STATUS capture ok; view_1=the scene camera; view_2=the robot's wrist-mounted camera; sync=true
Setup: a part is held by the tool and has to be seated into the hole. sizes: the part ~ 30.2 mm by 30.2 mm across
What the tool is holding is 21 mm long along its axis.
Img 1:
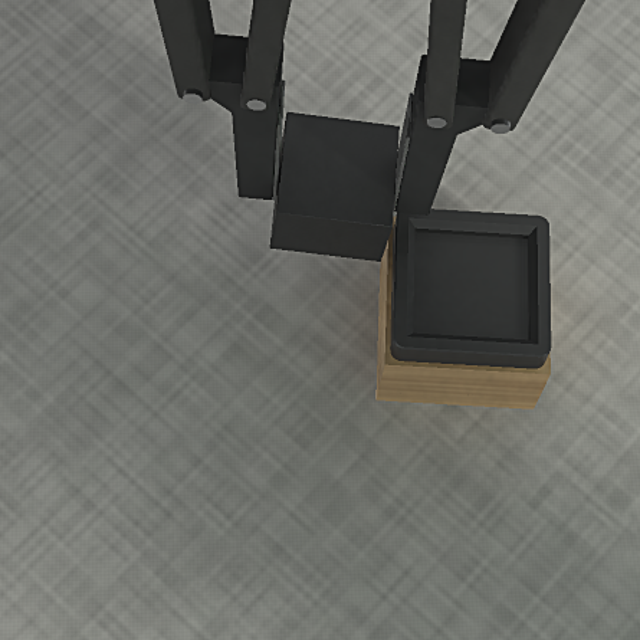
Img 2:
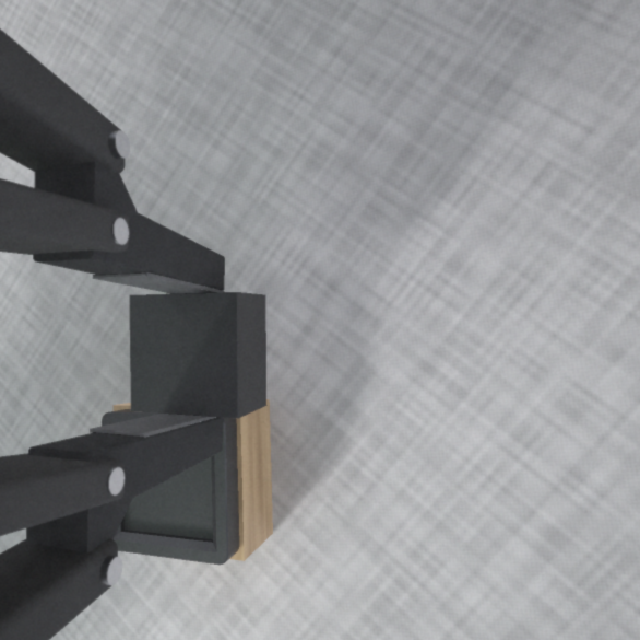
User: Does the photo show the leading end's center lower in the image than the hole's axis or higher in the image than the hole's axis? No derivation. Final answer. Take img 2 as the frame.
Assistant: Higher
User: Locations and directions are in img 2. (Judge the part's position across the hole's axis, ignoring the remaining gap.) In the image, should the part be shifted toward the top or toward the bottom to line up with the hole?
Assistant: Toward the bottom
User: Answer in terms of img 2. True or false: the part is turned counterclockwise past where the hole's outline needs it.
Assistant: False
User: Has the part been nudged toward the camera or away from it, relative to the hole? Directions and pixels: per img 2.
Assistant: Toward it
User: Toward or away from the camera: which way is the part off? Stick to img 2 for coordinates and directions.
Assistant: Toward the camera
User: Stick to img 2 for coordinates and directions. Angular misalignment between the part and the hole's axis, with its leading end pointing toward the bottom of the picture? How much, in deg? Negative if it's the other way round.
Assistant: -3
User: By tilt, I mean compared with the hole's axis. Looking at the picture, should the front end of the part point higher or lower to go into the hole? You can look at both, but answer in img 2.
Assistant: lower
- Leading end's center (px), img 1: (329, 205)
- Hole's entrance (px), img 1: (472, 280)
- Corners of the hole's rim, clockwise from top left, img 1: (416, 224), (530, 231), (531, 337), (413, 330)
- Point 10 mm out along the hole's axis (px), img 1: (478, 264)
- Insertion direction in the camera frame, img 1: [-0.05, 0.39, 0.92]
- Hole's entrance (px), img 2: (160, 485)
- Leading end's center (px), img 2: (216, 349)
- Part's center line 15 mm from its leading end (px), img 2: (192, 352)
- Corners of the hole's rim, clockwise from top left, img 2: (115, 430), (207, 433), (210, 544), (116, 533)
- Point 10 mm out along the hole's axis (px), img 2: (142, 493)
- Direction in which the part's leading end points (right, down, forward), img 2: [0.39, -0.03, 0.92]
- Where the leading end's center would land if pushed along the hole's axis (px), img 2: (217, 349)
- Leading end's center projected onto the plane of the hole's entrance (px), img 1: (329, 207)
